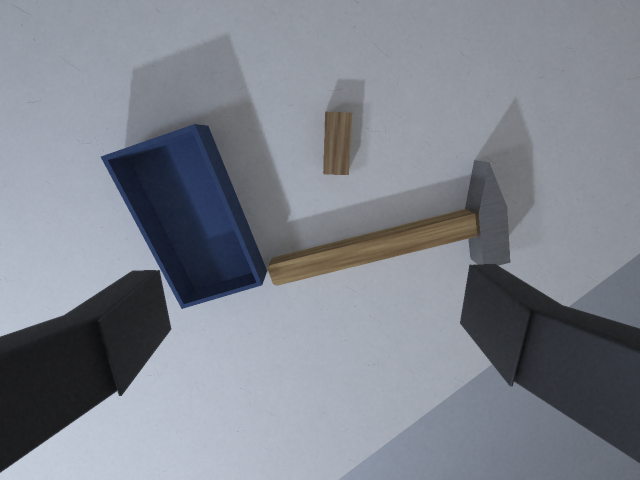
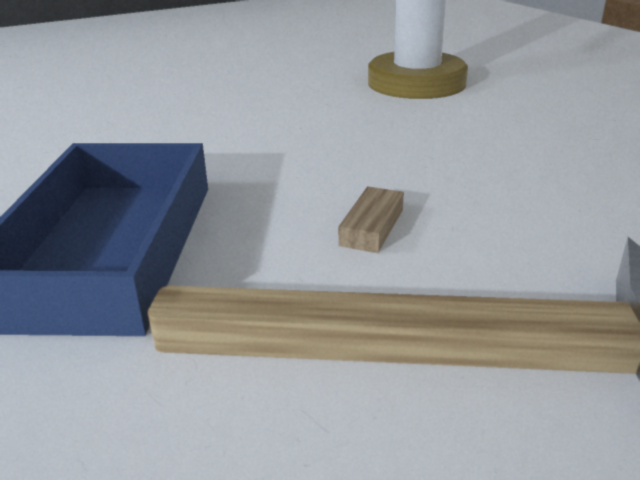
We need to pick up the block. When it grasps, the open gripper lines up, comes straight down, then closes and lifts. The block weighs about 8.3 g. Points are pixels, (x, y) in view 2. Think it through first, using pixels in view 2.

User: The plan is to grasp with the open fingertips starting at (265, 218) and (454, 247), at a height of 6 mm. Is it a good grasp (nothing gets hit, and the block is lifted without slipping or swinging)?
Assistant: Way in: clear.
The fingers overlap it by 7 mm from their tips.
Width at the pads: 22 mm
Once gripped, the pads press on it head-on.
Weight: about 8.3 g
Center of mass: (372, 217), 17 mm horizontally from the middle of where it's gripped
The pads can hold that.
Answer: Yes
